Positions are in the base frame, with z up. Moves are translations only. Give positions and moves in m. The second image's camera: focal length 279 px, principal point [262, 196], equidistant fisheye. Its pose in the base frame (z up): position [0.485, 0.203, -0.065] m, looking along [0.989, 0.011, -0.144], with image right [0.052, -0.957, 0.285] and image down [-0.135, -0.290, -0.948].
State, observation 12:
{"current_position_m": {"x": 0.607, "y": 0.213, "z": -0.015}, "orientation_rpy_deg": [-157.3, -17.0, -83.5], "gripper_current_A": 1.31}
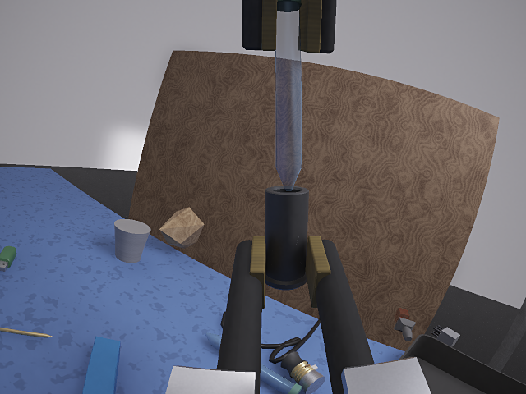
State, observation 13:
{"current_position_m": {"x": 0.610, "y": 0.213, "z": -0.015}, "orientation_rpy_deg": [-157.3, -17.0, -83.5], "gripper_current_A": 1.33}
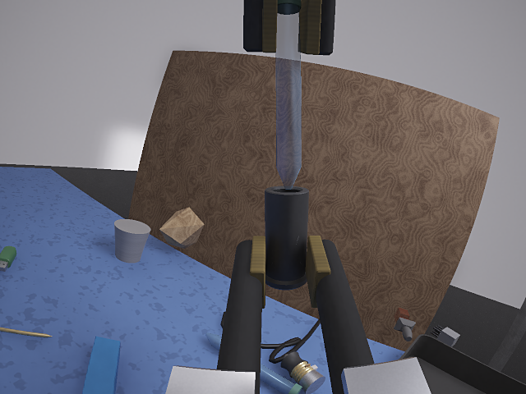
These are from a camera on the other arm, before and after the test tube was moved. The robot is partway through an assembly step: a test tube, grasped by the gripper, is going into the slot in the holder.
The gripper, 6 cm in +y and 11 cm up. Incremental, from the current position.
{"x": 0.000, "y": 0.060, "z": 0.110}
